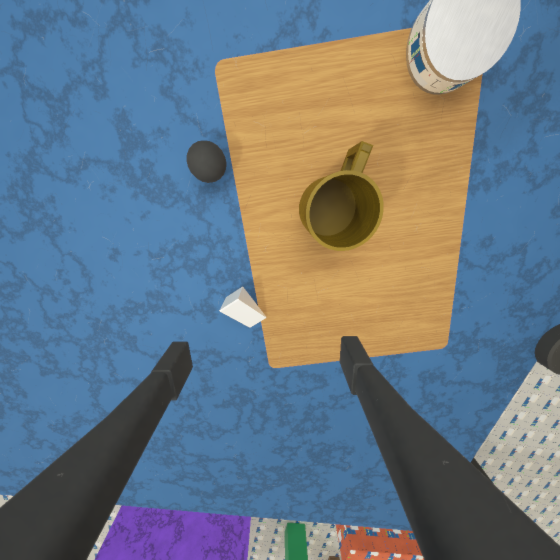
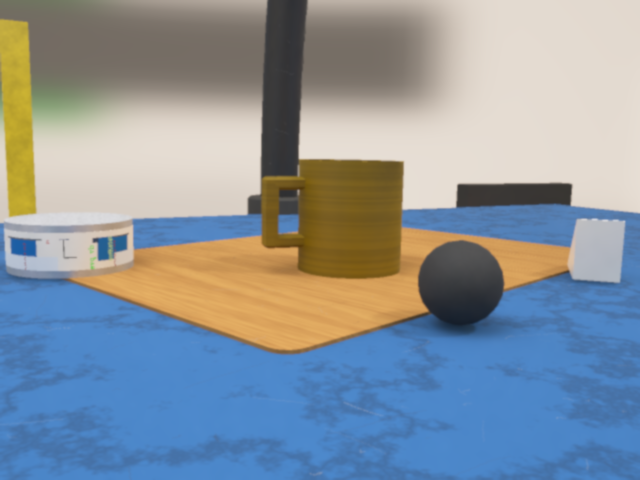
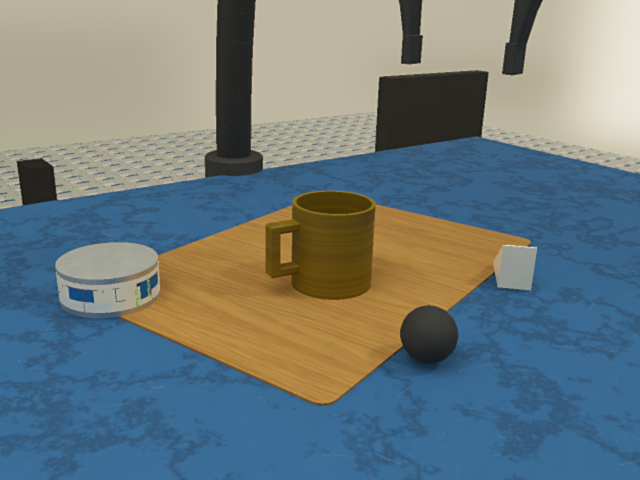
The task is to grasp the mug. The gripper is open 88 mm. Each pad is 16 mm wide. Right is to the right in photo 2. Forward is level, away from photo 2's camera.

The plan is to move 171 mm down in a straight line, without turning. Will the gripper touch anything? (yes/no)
no
